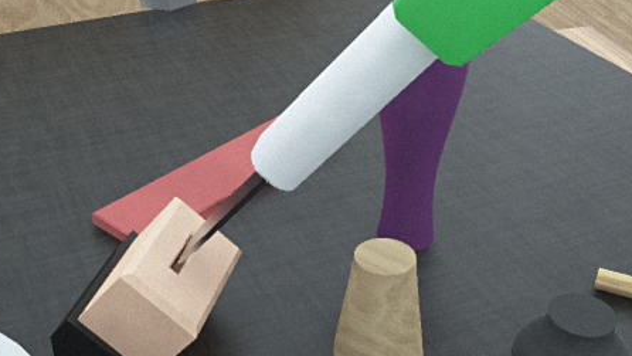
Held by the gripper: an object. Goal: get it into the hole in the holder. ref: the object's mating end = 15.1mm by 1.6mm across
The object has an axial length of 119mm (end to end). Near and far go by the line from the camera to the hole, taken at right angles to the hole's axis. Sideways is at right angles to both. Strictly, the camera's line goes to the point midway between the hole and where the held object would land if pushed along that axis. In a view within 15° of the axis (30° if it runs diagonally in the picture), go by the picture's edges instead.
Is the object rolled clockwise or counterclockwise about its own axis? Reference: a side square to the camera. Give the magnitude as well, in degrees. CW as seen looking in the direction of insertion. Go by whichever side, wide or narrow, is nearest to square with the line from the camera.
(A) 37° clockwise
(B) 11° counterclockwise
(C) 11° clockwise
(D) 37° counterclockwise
B

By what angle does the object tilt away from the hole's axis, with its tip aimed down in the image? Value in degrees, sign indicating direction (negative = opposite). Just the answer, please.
0

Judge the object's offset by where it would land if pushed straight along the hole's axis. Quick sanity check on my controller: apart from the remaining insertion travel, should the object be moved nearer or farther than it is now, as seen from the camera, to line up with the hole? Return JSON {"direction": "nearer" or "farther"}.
{"direction": "farther"}

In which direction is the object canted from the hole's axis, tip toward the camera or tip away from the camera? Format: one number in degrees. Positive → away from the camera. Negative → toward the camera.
0

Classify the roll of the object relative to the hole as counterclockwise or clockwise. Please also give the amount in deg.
1° counterclockwise
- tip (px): (186, 248)
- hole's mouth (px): (186, 252)
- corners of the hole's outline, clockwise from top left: (192, 233), (200, 239), (179, 273), (171, 266)
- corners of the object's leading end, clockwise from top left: (193, 234), (195, 236), (179, 263), (177, 261)
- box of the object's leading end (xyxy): [177, 234, 195, 263]
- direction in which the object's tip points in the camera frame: [-0.59, 0.56, 0.58]

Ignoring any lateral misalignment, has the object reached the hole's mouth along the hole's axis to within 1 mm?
no
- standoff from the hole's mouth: 2.6 mm
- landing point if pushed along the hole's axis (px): (181, 253)
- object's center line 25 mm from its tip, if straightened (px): (238, 198)
